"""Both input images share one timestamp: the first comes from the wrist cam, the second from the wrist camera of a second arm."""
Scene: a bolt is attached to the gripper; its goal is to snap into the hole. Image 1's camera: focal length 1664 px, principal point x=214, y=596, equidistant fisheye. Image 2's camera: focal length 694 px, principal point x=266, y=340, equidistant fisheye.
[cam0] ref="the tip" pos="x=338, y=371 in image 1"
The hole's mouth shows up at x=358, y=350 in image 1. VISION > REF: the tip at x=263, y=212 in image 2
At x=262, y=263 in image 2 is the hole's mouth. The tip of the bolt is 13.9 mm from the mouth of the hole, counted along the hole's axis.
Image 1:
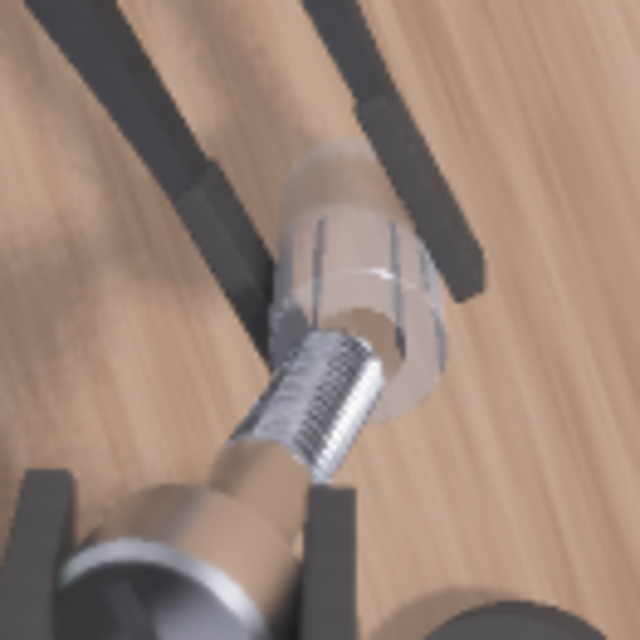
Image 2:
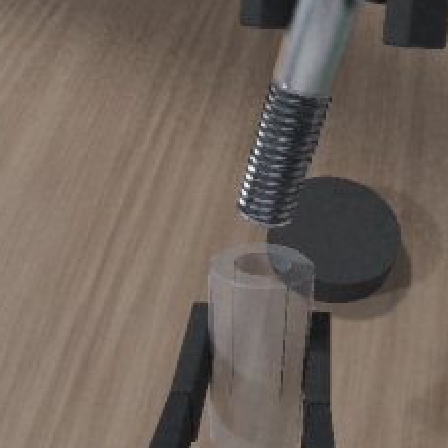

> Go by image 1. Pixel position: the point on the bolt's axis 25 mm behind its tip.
x=274, y=469

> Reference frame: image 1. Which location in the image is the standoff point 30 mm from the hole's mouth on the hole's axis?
x=361, y=476

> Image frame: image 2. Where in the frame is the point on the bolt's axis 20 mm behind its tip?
x=290, y=125

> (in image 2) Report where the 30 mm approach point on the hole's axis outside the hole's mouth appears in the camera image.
x=268, y=129

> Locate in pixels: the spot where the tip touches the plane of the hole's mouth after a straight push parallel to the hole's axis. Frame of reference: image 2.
x=261, y=274

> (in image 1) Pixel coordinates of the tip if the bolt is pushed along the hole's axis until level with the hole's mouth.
x=337, y=318

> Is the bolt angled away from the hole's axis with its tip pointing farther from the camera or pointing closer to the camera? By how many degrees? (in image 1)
3° farther

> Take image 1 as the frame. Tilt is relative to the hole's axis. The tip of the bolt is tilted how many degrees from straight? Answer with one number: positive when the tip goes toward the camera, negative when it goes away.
-3°

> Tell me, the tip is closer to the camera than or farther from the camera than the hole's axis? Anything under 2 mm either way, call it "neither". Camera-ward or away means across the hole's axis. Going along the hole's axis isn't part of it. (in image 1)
closer

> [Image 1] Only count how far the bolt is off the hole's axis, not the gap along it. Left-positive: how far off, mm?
3 mm

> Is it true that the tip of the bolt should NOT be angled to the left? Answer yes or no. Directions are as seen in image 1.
no
